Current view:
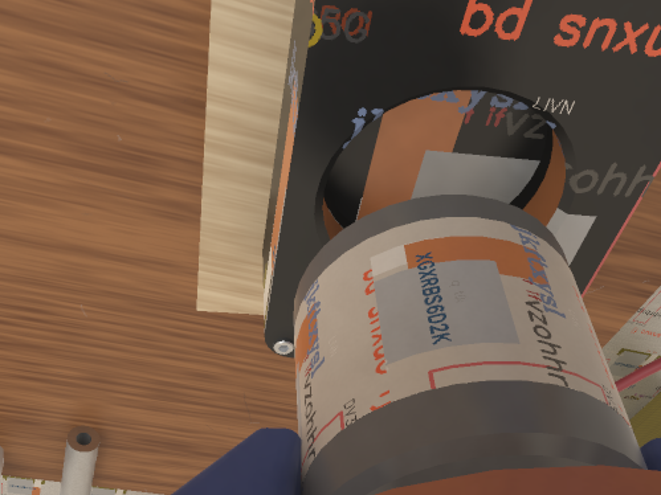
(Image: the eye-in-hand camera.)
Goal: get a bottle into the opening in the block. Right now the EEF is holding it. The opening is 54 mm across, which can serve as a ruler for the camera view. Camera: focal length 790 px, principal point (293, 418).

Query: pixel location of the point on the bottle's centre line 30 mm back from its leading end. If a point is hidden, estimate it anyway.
(452, 424)
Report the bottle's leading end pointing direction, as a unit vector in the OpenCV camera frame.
[-0.03, -0.77, 0.63]
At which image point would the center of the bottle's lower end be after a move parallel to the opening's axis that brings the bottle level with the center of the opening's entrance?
(405, 188)
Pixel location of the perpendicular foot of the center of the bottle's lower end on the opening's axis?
(470, 320)
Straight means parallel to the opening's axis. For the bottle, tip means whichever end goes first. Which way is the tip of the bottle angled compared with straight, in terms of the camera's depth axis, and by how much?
Away from the camera, 3.0°
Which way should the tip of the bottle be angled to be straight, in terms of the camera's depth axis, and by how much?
Toward the camera, 3.0°
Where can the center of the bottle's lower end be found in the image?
(427, 302)
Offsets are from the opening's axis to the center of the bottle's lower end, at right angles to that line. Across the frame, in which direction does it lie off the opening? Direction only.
left
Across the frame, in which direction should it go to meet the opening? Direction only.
right
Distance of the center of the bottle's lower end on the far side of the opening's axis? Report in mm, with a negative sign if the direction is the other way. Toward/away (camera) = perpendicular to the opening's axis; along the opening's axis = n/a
-8
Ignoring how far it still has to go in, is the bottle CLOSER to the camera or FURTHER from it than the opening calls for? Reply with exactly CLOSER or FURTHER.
CLOSER
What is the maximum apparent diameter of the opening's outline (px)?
251 px
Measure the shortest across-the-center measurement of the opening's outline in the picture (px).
188 px
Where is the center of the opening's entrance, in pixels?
(443, 206)
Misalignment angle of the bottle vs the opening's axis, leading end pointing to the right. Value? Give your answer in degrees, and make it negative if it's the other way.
-0.5
